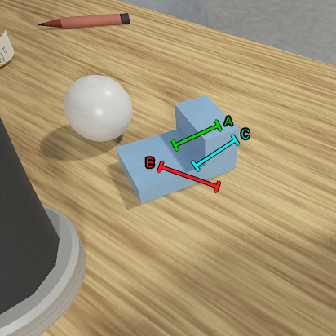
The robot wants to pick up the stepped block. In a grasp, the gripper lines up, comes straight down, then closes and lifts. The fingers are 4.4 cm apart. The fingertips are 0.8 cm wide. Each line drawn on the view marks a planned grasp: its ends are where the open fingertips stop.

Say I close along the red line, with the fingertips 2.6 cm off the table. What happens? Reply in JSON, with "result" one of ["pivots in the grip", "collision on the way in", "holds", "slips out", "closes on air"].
{"result": "closes on air"}
